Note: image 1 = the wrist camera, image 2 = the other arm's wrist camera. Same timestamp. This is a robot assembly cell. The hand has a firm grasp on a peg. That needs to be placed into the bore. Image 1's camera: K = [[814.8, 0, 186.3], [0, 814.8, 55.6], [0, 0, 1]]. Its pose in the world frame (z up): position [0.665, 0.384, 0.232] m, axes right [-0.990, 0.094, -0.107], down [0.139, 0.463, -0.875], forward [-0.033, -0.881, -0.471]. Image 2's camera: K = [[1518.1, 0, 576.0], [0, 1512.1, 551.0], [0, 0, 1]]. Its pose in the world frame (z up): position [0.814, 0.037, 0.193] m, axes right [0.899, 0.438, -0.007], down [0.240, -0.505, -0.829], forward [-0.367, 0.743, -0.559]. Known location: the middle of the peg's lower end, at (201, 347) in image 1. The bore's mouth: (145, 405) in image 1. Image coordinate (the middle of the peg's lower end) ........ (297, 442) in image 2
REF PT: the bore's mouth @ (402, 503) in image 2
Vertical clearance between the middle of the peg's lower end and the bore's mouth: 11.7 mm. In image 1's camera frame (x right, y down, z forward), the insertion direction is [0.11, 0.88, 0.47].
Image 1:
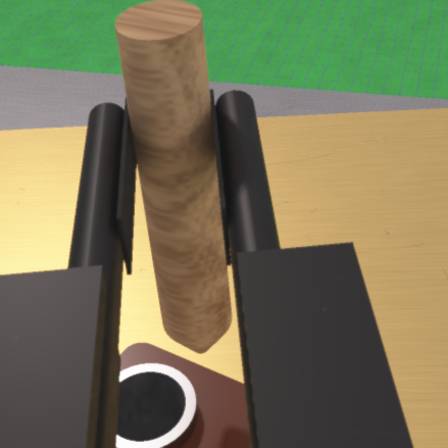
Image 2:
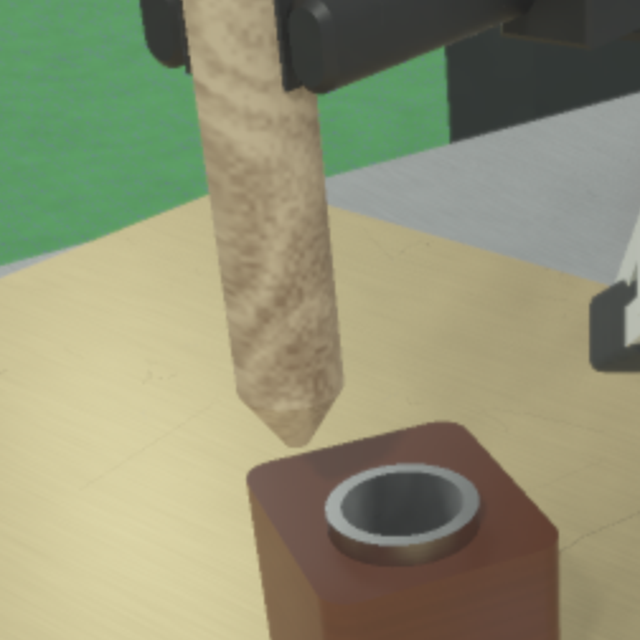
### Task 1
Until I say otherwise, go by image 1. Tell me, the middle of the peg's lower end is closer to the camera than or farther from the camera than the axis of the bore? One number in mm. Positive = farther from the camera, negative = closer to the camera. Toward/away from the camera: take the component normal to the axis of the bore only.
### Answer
5
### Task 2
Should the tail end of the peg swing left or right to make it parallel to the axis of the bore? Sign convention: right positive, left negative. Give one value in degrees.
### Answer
-0.3
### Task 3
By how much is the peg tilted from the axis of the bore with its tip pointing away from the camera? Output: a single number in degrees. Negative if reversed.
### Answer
1.3
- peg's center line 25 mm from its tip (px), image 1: (192, 280)
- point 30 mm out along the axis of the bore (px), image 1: (129, 325)
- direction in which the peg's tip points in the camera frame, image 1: [0.10, 0.87, 0.49]
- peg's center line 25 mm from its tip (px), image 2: (282, 312)
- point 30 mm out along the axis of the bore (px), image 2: (390, 354)
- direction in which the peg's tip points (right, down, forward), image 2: [0.00, 0.84, 0.54]
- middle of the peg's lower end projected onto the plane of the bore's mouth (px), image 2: (304, 497)
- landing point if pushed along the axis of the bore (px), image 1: (205, 377)
